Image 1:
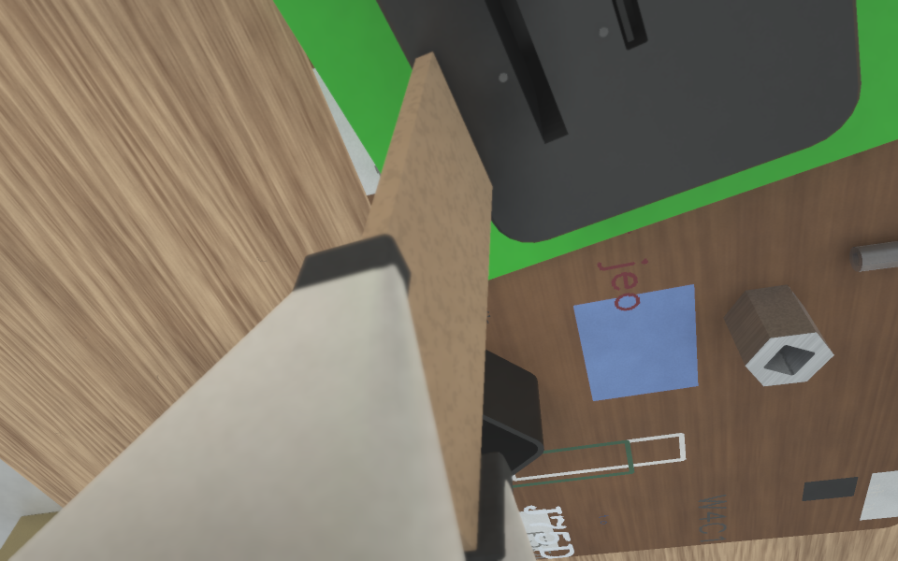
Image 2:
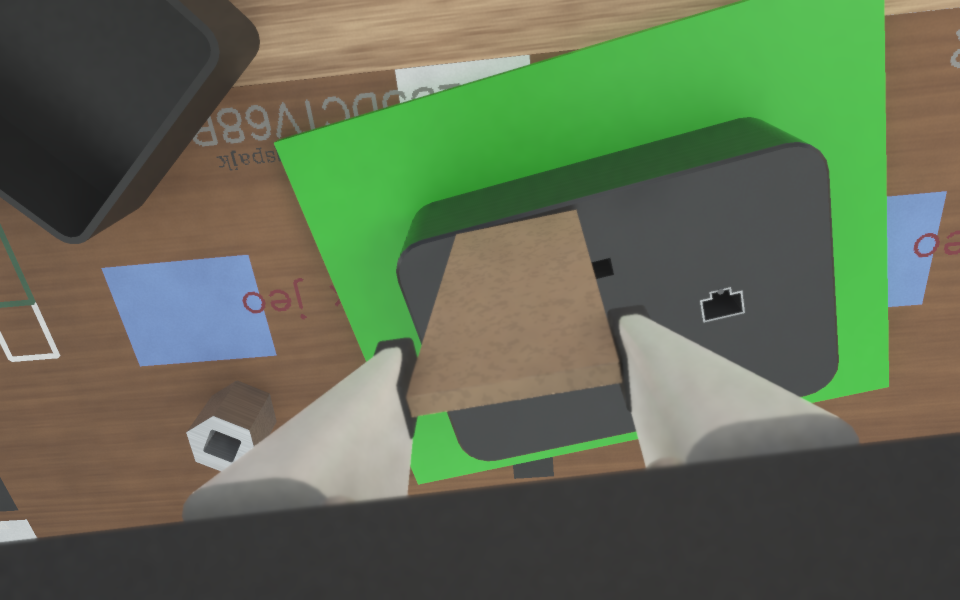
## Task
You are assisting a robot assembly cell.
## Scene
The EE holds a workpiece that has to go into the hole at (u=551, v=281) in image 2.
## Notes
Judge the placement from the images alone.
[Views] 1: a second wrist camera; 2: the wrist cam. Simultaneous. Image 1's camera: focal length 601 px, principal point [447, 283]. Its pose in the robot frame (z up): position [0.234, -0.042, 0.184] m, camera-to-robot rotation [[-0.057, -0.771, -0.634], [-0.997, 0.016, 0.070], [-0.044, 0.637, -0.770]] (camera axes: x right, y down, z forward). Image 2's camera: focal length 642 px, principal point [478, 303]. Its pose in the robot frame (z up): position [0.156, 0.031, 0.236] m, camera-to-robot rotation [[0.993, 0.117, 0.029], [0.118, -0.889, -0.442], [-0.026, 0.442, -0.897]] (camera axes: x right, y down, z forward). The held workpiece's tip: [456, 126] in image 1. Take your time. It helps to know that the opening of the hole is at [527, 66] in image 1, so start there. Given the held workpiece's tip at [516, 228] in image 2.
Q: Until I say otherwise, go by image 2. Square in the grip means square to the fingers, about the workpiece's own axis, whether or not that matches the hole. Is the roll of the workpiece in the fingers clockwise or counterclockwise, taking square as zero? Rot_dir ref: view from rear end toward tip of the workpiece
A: counterclockwise

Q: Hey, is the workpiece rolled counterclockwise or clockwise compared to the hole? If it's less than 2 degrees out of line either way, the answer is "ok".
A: clockwise

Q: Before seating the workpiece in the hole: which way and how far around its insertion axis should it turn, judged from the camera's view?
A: counterclockwise 3°

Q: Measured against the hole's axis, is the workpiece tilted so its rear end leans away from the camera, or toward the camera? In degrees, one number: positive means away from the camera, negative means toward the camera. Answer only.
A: -3

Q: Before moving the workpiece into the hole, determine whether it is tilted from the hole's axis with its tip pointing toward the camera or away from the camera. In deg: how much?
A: 3 degrees away

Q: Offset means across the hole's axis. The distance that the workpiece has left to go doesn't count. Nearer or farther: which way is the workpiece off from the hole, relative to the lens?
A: Nearer

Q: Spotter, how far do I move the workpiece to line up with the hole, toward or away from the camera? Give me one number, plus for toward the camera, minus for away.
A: -19.8 mm

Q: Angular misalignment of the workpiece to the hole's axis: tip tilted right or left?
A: right

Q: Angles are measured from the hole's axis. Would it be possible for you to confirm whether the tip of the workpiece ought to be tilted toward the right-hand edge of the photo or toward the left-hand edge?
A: It ought to be tilted toward the left-hand edge.

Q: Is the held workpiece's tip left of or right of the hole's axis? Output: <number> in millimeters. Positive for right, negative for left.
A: -8.5

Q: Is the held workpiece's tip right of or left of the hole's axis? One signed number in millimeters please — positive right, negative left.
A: -8.5
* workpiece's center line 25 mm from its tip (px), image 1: [448, 182]
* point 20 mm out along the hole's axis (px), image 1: [532, 101]
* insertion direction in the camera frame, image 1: [0.04, -0.64, 0.77]
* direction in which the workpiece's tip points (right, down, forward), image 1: [0.08, -0.67, 0.74]
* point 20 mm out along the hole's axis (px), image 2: [556, 309]
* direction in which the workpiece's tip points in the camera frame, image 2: [0.06, -0.40, 0.91]
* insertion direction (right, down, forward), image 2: [0.03, -0.44, 0.90]
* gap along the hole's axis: 0.7 mm
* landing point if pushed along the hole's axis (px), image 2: [516, 227]
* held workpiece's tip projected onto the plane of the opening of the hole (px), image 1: [457, 125]
